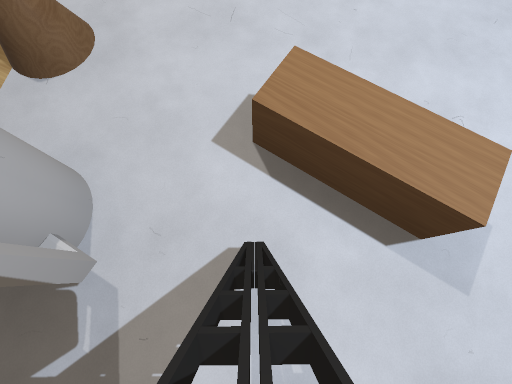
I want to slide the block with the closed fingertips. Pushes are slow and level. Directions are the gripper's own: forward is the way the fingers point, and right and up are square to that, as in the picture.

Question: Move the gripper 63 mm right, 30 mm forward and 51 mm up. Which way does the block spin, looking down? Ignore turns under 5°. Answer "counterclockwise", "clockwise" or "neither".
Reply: neither
